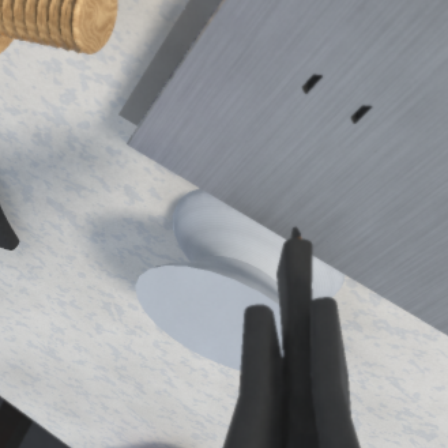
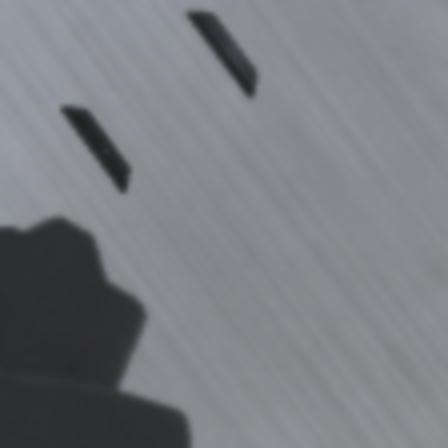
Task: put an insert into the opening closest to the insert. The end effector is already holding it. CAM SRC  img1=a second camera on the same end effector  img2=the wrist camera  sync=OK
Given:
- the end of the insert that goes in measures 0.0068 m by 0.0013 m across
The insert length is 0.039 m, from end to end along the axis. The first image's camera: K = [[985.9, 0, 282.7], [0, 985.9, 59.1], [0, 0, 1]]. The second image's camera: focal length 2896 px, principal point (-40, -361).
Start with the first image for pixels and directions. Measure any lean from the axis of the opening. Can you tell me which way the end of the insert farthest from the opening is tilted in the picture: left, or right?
Right
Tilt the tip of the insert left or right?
Right
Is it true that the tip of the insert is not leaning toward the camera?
Yes
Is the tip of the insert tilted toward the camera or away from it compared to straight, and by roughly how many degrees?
Away from the camera, 14°
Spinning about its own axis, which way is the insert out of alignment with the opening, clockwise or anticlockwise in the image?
It's out anticlockwise.
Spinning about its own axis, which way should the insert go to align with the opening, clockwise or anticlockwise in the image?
It should go clockwise.
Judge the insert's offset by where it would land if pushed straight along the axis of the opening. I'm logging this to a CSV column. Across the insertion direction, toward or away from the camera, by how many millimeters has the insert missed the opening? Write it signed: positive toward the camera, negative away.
2.4
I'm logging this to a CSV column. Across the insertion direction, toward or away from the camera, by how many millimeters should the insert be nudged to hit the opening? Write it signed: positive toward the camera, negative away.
-2.4
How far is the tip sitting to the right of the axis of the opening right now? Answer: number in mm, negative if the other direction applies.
-2.8
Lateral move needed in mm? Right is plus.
2.8 mm
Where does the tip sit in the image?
(293, 232)
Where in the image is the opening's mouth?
(360, 113)
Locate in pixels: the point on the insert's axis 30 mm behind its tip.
(299, 393)
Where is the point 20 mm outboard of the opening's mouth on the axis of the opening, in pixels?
(325, 198)
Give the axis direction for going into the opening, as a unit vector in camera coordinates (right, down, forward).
[0.34, -0.69, 0.63]
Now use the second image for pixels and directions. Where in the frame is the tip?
(74, 228)
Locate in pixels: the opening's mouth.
(99, 144)
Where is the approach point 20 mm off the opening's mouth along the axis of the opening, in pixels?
(45, 203)
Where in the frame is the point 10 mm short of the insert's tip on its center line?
(43, 338)
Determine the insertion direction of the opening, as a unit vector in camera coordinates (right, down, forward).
[0.21, -0.01, 0.98]
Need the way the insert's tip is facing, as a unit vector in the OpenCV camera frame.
[0.20, -0.40, 0.89]
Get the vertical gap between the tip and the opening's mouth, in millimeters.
30.2 mm
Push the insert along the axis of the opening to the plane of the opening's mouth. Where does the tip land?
(153, 135)
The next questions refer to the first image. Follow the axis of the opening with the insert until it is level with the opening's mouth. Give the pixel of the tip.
(348, 100)
